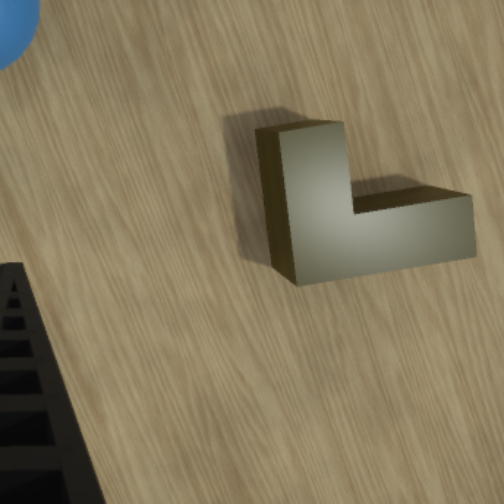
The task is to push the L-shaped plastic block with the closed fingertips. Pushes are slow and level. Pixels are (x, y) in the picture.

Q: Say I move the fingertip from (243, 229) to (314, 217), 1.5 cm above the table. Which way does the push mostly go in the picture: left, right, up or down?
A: right

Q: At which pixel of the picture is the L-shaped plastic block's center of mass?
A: (344, 212)

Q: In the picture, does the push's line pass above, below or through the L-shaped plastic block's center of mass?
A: Through it

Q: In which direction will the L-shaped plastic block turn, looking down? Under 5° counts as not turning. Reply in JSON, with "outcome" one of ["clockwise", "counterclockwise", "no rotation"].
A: {"outcome": "no rotation"}
